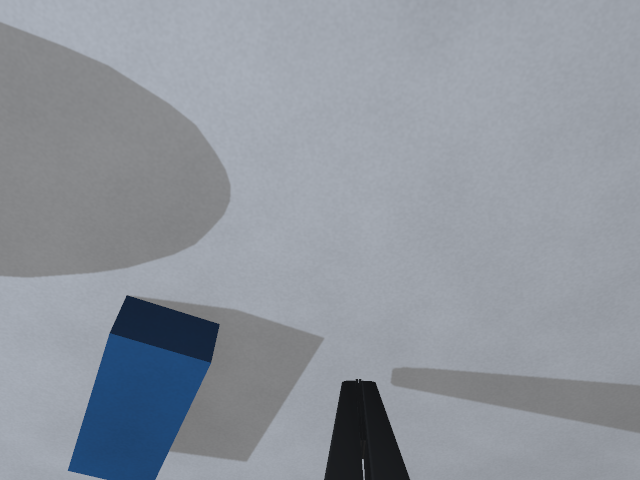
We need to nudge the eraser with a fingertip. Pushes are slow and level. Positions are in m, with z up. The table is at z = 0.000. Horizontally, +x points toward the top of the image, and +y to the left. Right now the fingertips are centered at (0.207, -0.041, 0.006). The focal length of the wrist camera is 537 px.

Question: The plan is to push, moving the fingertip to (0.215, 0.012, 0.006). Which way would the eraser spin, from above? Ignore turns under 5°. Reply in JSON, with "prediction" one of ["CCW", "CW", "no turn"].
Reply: {"prediction": "CCW"}

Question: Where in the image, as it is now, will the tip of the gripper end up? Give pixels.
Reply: (132, 365)

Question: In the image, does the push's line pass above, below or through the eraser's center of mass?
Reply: Above it
